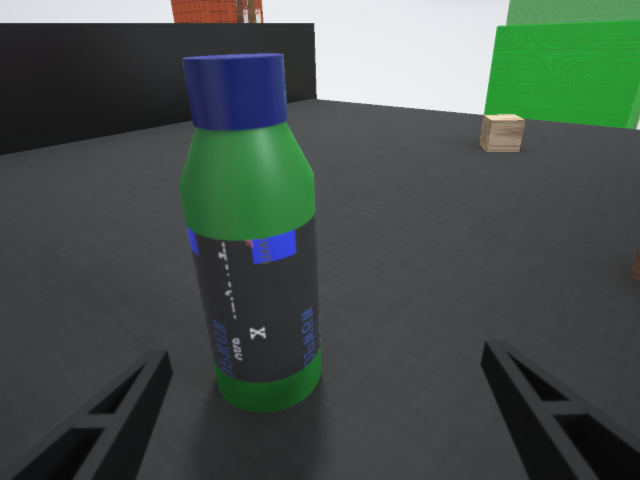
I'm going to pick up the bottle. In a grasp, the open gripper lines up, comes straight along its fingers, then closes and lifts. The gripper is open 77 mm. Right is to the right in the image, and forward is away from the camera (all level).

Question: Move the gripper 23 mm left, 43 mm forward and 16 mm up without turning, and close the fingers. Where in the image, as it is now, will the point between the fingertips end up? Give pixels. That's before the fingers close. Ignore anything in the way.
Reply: (253, 225)

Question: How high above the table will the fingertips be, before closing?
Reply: 68 mm

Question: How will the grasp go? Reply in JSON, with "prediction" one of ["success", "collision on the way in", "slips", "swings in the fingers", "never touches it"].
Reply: {"prediction": "success"}

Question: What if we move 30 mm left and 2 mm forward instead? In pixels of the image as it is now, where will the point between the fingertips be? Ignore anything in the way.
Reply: (206, 353)

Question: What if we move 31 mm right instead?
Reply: (451, 354)

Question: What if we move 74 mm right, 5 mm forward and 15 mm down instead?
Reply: (598, 378)

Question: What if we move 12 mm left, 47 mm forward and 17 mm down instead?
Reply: (293, 303)

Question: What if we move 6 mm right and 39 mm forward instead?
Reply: (343, 273)

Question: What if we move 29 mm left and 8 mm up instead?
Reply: (203, 335)
